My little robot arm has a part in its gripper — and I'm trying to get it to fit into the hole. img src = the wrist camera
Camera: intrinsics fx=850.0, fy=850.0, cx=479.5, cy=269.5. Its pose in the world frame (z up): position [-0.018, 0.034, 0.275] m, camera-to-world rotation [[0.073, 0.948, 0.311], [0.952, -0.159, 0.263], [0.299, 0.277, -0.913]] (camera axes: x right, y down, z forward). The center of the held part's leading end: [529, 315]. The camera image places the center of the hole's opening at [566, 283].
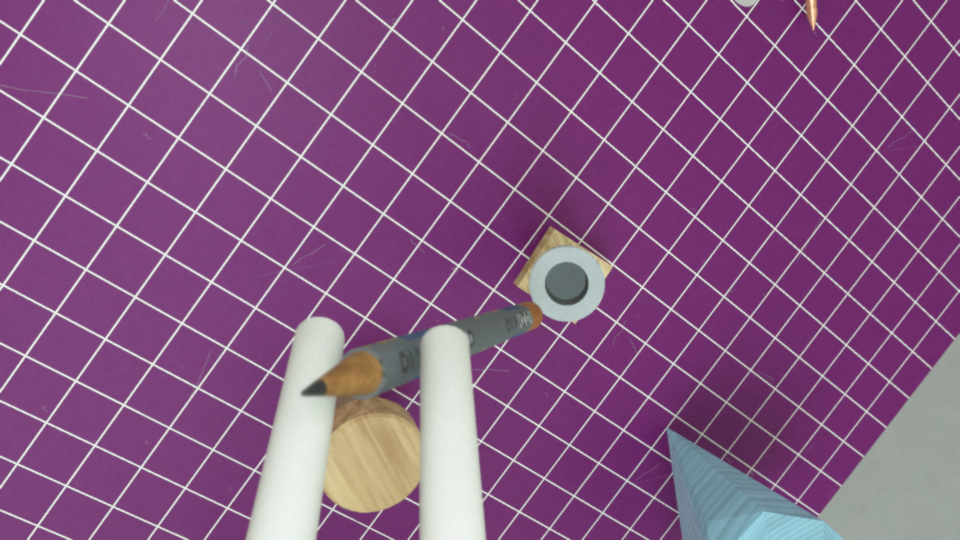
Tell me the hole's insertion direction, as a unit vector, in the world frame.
[0.28, 0.35, -0.89]
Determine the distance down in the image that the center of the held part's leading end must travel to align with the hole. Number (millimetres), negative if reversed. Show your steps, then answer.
Leading end at [529, 315], hole at [566, 283]
Gap along the axis ≈ 6.7 mm
Pushed straight in, it lands at [530, 313]
Its miss has a component of 29.9 px down in the image
Scale that way ≈ 3.39 px/mm
Offset = 29.9 / 3.39 = 8.8 mm
Answer: -8.8
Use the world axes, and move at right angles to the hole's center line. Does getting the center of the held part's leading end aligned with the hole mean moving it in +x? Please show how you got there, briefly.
Move right ≈ 10.6 mm, along [0.05, 0.92, 0.38]
Move down in the image ≈ -8.8 mm, along [0.96, -0.15, 0.25]
x: 10.6 × 0.05 + -8.8 × 0.96 = -7.9 mm
Answer: no
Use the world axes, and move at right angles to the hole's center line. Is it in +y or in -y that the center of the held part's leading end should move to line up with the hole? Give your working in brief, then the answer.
Move right ≈ 10.6 mm, along [0.05, 0.92, 0.38]
Move down in the image ≈ -8.8 mm, along [0.96, -0.15, 0.25]
y: 10.6 × 0.92 + -8.8 × -0.15 = 11.1 mm
Answer: +y
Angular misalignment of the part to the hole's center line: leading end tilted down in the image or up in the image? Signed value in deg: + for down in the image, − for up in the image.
0
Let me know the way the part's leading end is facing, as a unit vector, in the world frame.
[0.29, 0.52, -0.80]
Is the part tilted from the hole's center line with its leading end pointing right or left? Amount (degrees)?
11 degrees right
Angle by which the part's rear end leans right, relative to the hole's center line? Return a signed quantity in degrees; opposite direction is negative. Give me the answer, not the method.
-11
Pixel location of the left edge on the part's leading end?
[519, 315]
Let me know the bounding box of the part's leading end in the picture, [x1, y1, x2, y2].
[519, 304, 540, 326]
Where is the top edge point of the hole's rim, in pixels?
[566, 262]
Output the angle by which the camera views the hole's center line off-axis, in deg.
3
